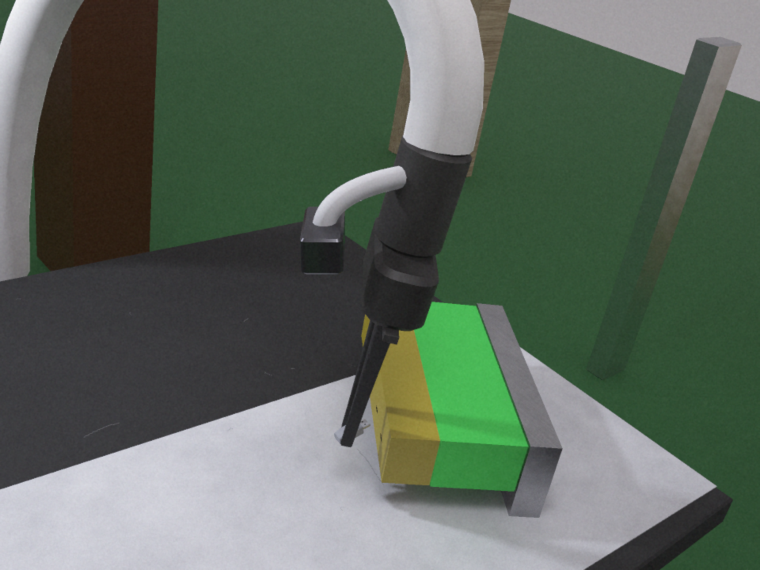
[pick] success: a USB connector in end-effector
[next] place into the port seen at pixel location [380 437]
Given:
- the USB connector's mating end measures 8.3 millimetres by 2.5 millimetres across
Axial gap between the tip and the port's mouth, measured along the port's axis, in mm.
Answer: 12.4 mm
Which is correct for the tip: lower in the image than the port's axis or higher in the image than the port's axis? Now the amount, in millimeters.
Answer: Higher, 10.6 mm
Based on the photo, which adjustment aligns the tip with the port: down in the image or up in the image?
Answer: Down
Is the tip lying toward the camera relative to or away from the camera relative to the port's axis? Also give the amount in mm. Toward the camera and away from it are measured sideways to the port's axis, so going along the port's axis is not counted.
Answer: Can't tell exactly from this view: probably between 14.0 mm toward and 5.0 mm away. I'd look again from closer, or from another side.
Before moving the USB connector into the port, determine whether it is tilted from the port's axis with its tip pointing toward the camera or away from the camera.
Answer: Away
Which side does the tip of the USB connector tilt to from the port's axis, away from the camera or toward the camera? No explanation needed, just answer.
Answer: Away
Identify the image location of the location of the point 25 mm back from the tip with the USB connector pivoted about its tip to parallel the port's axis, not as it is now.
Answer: [334, 420]
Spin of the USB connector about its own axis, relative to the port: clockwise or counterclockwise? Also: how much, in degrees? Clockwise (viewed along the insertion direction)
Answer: Hard to tell from this view: probably between 20 degrees clockwise and 22 degrees counterclockwise. I'd look again from closer, or from another side.
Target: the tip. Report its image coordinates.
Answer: [367, 422]
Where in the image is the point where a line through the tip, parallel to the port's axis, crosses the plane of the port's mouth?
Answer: [383, 423]
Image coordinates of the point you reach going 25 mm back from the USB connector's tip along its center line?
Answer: [339, 437]
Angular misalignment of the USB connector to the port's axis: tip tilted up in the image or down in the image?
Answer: Up
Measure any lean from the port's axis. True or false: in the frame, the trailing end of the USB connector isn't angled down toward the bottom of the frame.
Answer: False
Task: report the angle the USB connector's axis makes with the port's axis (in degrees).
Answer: 32 degrees
